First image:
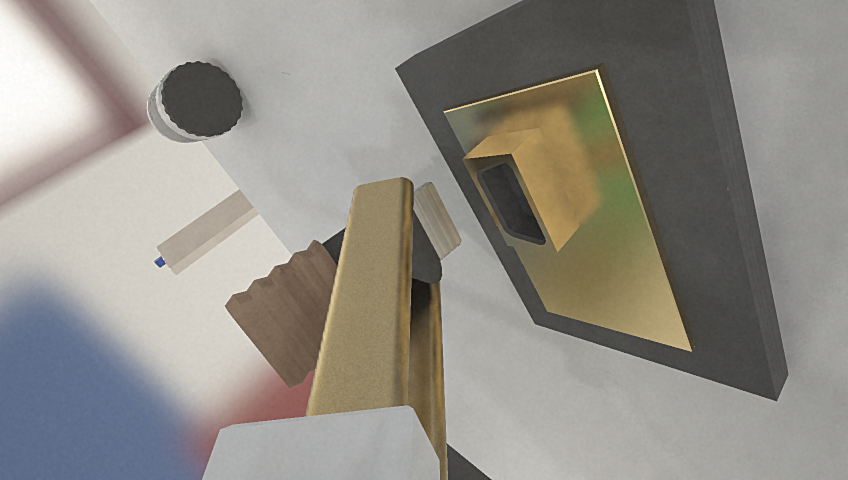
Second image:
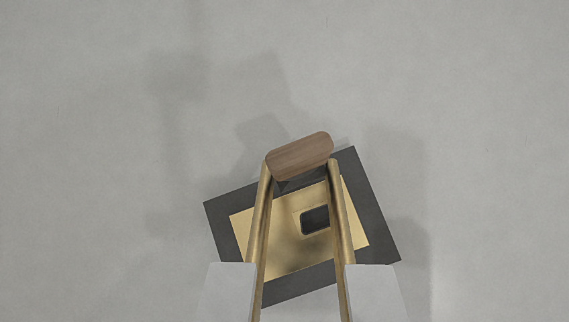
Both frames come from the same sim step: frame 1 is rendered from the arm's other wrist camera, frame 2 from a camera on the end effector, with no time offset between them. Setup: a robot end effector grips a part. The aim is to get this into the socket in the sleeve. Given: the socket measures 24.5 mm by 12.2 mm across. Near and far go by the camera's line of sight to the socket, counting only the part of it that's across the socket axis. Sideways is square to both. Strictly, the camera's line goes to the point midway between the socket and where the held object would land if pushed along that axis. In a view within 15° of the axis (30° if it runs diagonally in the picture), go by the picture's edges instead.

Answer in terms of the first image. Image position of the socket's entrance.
(509, 205)

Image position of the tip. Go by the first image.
(438, 212)

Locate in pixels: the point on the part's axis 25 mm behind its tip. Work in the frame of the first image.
(378, 257)

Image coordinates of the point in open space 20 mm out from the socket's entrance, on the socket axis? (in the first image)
(461, 254)

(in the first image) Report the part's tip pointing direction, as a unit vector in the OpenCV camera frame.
[0.73, -0.56, 0.38]

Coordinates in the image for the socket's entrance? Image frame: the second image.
(318, 218)

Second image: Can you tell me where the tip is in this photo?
(299, 175)

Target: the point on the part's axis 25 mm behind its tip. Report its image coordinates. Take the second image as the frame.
(299, 168)

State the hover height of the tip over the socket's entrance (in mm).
2

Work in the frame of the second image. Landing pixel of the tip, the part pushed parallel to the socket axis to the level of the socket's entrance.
(299, 175)

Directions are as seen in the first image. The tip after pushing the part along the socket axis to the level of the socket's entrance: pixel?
(443, 207)

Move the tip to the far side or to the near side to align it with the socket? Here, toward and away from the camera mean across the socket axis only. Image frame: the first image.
Near side

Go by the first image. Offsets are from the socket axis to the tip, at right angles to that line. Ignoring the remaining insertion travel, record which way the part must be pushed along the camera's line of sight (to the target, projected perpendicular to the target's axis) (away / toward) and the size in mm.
Toward, 27 mm

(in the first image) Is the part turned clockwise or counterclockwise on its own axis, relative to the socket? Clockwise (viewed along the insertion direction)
Counterclockwise

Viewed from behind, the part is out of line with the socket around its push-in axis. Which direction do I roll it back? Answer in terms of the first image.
Clockwise

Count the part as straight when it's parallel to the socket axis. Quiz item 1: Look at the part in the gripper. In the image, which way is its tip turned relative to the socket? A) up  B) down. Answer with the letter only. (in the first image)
B
